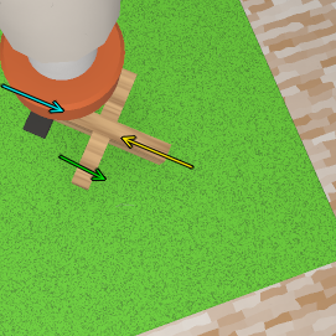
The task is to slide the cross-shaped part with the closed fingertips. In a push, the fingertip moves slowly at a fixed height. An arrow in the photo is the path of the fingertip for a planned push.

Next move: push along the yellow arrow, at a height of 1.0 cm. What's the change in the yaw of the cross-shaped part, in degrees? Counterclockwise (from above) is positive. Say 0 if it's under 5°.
0

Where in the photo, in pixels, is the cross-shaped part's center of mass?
(104, 129)

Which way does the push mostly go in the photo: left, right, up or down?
left
